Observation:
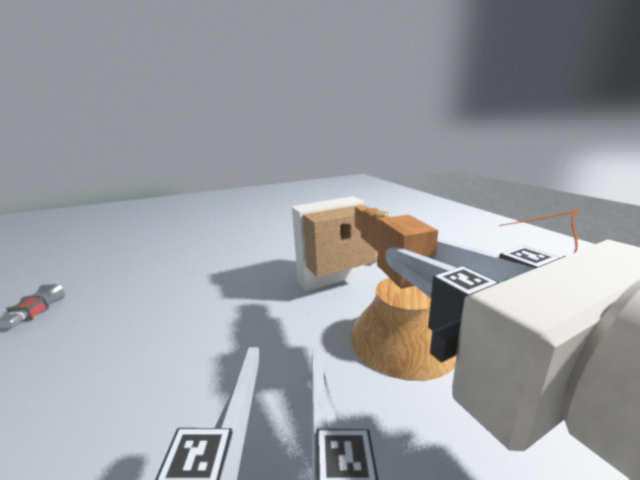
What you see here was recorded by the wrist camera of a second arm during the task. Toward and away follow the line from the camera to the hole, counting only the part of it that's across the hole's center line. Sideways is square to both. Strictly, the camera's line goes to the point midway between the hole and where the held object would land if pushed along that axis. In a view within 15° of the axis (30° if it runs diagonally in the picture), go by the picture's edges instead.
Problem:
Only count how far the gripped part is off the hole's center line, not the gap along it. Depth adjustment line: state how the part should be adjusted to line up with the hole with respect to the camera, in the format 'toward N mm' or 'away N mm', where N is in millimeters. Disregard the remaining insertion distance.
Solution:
away 14.5 mm
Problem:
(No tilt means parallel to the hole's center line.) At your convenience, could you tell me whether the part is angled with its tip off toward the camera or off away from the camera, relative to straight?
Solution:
Away
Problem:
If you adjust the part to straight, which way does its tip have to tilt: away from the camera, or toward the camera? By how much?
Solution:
Toward the camera, 6 degrees
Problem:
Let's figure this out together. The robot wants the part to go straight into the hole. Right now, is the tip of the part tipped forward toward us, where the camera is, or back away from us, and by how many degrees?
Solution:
Back away from us, 6 degrees.
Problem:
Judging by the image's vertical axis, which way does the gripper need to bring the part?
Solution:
Down
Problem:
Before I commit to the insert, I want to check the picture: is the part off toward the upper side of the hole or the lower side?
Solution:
It's off toward the upper side in the picture.
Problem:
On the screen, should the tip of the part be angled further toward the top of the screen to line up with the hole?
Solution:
No
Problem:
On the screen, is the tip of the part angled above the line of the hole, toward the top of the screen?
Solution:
Yes
